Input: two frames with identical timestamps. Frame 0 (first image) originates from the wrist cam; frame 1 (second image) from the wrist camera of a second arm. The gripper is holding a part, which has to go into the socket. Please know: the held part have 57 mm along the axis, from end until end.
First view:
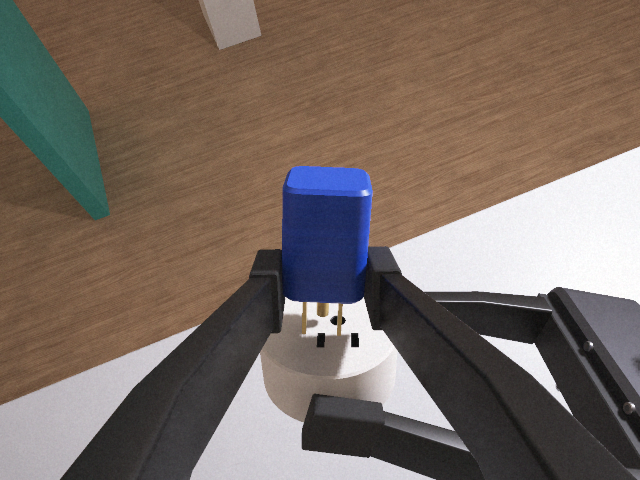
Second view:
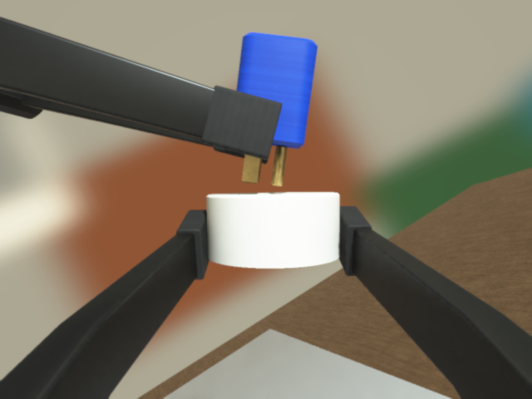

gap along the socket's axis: 4 mm
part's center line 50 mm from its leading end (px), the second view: (278, 62)
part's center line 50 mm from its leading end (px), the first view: (327, 197)
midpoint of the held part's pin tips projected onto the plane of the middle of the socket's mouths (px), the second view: (262, 193)
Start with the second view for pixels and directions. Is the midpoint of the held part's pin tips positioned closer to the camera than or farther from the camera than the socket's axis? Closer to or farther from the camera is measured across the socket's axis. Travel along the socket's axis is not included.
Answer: farther
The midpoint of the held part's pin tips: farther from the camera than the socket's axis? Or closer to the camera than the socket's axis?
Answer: farther
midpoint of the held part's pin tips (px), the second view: (262, 183)
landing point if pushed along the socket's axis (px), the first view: (322, 331)
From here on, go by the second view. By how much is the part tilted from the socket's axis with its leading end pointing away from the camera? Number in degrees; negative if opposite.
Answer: 4
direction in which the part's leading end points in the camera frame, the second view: [-0.13, 0.99, 0.11]
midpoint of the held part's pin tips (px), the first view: (322, 323)
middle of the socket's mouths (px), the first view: (337, 330)
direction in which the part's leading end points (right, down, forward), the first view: [-0.03, 0.91, 0.41]
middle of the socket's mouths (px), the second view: (263, 193)
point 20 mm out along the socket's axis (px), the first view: (337, 289)
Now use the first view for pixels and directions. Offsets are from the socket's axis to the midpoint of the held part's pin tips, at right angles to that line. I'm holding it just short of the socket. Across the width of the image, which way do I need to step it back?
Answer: To the right.
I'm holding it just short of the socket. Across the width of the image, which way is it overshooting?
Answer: To the left.
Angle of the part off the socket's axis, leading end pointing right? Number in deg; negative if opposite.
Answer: -4
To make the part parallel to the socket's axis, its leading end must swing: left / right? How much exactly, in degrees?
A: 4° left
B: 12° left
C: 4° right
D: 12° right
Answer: C
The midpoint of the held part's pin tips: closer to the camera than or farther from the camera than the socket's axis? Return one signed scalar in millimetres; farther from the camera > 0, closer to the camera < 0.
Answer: 0
